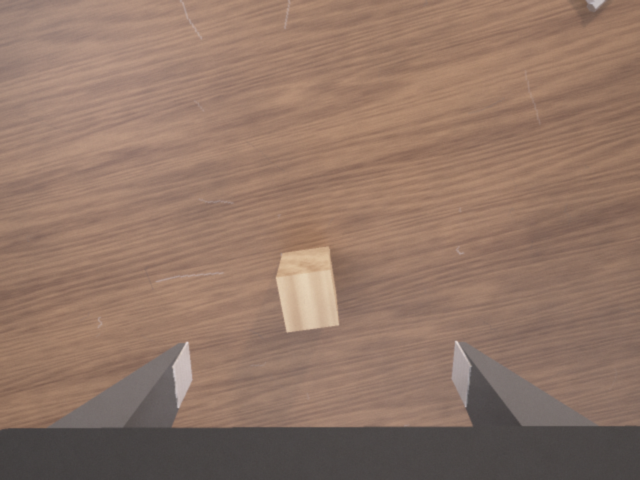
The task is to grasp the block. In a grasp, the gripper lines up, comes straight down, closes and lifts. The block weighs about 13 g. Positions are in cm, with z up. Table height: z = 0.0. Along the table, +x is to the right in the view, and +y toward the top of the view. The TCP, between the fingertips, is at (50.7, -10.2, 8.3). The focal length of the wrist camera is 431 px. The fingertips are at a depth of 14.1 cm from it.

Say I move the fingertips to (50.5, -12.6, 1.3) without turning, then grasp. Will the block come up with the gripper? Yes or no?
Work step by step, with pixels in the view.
Open fingertips: (231, 324) and (403, 323)
Their height above the table: 1.3 cm
Way in: clear.
The fingers overlap it by 2.1 cm from their tips.
They meet a corner or a slope.
That's too steep for friction to hold.
Answer: No

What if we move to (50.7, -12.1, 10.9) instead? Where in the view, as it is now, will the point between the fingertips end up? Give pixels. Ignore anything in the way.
(321, 472)

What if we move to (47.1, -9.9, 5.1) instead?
(231, 309)

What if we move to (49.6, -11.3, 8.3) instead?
(288, 389)

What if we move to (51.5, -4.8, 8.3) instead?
(348, 197)

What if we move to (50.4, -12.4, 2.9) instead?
(314, 336)

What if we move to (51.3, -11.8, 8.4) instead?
(339, 403)

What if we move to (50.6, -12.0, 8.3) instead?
(319, 406)

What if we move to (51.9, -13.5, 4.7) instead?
(350, 381)
